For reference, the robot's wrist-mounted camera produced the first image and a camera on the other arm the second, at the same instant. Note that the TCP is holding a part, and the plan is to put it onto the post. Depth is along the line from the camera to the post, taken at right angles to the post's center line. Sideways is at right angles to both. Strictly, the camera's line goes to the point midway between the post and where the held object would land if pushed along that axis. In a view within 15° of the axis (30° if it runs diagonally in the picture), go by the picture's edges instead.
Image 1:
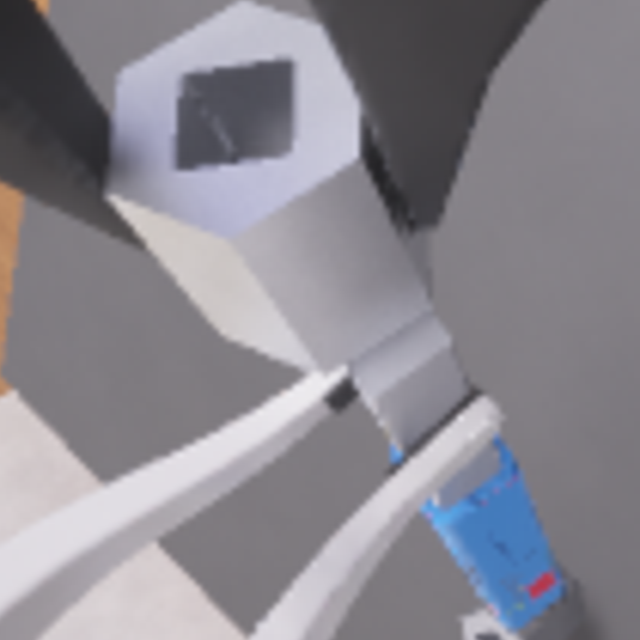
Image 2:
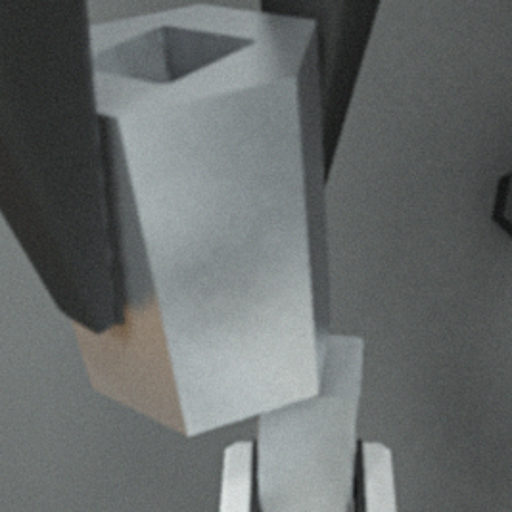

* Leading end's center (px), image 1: (328, 267)
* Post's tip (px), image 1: (384, 333)
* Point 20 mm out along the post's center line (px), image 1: (350, 269)
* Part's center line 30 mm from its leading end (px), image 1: (252, 140)
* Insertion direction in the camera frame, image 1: [0.07, 0.46, 0.88]
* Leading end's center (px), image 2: (216, 353)
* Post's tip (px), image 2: (311, 363)
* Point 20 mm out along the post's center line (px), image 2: (315, 216)
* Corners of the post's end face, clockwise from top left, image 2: (267, 331), (363, 337), (359, 399), (254, 392)
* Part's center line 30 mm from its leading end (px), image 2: (174, 110)
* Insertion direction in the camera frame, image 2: [0.00, 0.73, 0.69]
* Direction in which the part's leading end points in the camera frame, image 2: [0.08, 0.73, 0.68]
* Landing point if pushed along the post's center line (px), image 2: (217, 361)
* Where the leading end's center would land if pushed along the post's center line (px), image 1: (330, 271)
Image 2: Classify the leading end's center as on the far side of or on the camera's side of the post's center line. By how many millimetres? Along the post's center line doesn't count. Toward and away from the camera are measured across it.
Far side, 1 mm
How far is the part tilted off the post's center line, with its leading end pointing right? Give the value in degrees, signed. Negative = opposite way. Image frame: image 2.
5
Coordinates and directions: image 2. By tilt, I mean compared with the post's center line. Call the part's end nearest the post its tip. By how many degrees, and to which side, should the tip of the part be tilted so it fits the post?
5° to the left
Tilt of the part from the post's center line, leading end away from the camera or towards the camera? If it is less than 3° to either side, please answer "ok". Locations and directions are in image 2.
ok
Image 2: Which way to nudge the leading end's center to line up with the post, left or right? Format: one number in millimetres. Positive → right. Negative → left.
12
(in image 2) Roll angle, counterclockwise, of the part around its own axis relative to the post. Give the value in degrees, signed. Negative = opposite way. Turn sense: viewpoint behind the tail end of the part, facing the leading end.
-32
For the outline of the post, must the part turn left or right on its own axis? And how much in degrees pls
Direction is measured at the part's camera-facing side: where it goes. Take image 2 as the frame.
Right, 32°
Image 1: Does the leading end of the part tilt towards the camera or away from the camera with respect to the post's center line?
Towards
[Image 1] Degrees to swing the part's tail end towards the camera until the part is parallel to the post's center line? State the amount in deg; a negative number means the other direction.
5
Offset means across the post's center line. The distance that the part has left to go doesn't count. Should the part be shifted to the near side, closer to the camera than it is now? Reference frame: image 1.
Yes
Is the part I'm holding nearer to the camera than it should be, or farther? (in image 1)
It's farther than it should be.
